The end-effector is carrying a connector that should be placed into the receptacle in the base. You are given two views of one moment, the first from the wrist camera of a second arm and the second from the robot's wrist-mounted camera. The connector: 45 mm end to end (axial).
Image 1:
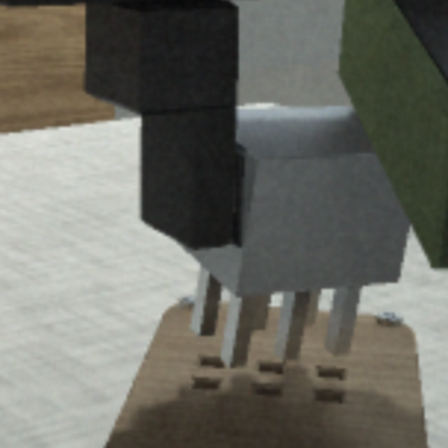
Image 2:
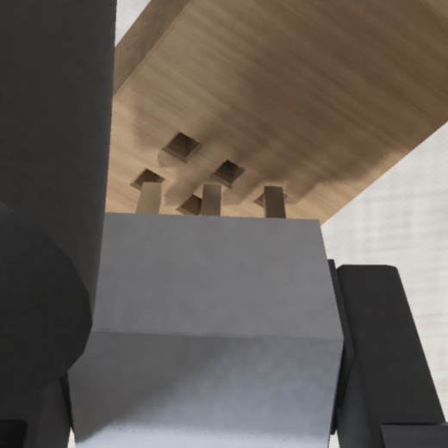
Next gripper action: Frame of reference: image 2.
Swing the connector's back end 2° right and 11° away from the camera, pivoting on its tip. Twist it 37° clockwise, as seen from its back end. Then slide it straight in.

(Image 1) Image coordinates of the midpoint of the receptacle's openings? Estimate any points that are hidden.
(268, 378)

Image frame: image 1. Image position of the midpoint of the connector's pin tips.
(269, 341)

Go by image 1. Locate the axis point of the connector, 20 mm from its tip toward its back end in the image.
(285, 249)

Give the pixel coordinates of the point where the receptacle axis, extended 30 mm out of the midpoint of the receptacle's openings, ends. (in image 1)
(271, 231)

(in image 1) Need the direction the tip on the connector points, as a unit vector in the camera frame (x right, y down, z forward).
[-0.12, 0.97, 0.23]

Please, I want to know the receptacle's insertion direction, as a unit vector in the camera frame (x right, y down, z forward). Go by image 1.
[-0.01, 1.00, 0.08]

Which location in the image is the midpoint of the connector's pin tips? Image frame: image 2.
(211, 217)

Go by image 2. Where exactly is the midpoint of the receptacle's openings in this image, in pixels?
(211, 191)

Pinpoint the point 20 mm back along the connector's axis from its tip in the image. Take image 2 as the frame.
(207, 282)

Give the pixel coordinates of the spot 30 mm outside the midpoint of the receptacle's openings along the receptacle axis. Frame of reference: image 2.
(213, 308)

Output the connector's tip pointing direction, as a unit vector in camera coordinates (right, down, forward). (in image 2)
[0.05, -0.43, 0.90]

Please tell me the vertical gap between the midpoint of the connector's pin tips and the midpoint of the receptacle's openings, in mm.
7.6

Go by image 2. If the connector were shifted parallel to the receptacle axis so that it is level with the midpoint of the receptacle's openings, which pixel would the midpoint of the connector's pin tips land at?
(211, 191)

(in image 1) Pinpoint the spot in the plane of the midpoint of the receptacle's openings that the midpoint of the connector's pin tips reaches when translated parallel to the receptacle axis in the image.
(268, 377)
